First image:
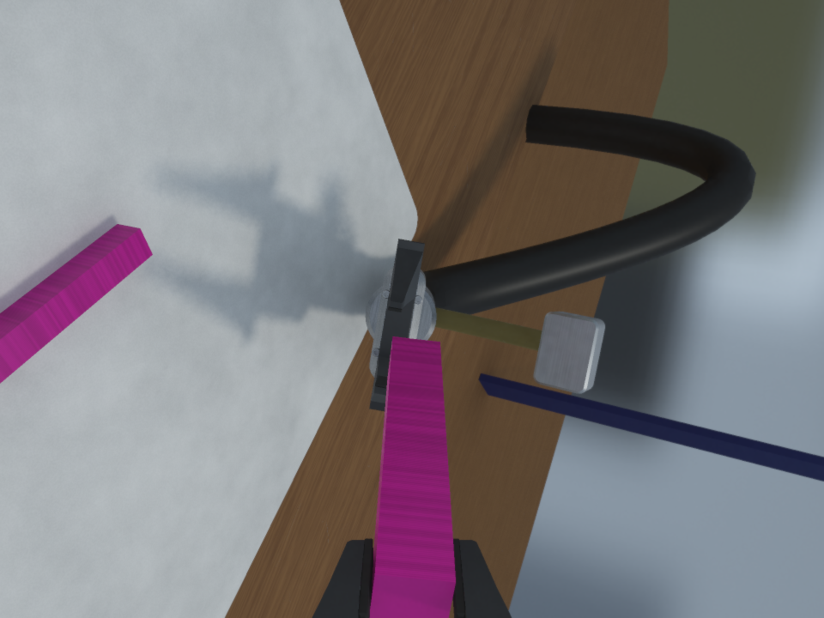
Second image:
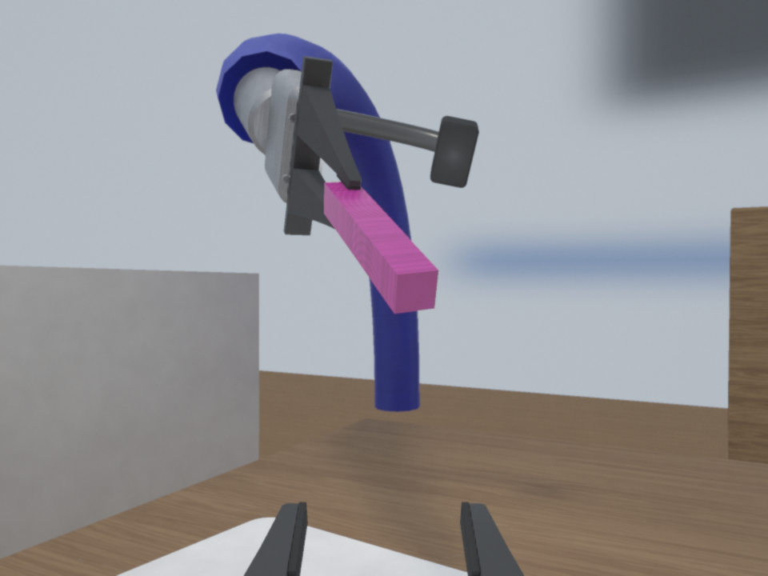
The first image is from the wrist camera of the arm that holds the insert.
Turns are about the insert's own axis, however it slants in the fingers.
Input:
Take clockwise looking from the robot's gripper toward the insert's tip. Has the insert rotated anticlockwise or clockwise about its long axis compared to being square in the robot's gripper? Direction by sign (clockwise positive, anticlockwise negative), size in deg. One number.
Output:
+7

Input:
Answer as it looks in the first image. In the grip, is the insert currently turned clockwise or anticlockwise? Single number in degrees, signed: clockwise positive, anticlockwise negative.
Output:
+7
